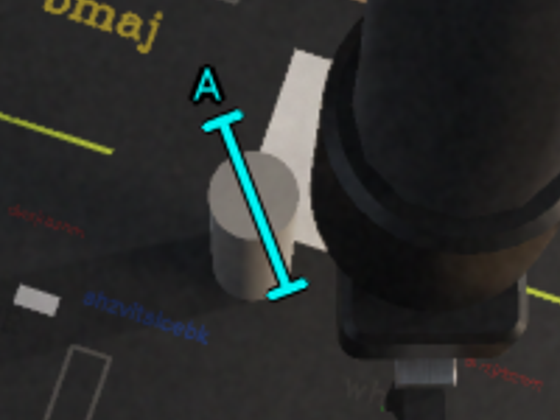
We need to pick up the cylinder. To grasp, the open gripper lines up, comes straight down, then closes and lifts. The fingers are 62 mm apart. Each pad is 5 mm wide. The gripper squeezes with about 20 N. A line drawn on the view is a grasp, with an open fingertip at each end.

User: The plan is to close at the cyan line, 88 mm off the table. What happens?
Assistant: It's held firmly, and lifts cleanly.
